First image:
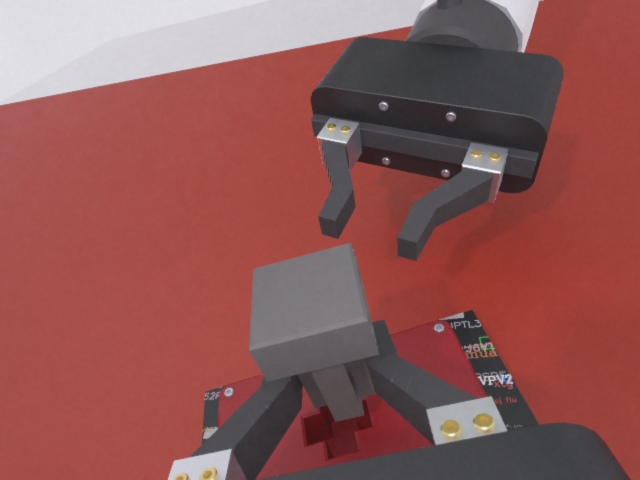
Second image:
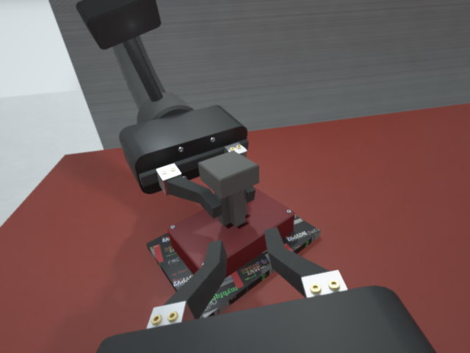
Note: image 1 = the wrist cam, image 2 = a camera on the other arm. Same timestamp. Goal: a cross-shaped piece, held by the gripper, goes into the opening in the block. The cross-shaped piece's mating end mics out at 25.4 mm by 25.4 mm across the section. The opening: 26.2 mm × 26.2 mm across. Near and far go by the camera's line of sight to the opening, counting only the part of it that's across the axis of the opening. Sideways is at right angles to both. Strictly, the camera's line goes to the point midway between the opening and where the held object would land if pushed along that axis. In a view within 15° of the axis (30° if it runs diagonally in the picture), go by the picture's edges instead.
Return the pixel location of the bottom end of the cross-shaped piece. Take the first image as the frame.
[346, 389]

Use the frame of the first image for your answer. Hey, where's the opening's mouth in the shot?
[336, 420]

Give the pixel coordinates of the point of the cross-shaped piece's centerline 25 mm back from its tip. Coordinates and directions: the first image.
[329, 351]

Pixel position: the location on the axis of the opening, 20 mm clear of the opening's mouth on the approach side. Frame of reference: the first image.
[322, 392]

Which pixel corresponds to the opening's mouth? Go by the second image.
[235, 218]

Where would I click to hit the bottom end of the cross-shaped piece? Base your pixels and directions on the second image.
[232, 218]

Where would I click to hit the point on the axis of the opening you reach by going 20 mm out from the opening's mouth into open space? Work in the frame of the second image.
[234, 201]

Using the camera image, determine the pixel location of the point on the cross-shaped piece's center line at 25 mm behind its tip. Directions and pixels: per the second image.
[230, 195]

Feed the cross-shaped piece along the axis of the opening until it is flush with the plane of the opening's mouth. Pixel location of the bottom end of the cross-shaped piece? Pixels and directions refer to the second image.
[233, 225]

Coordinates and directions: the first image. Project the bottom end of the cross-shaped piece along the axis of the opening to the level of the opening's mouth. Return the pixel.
[351, 401]

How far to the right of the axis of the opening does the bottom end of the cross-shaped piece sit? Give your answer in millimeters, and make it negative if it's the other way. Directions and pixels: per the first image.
+8

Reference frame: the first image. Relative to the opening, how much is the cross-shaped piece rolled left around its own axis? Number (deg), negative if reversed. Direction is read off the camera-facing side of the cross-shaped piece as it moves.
+4

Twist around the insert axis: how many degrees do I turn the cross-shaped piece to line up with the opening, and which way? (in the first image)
4°, counterclockwise

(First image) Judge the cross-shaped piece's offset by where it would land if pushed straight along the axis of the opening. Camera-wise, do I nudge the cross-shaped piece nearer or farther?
nearer
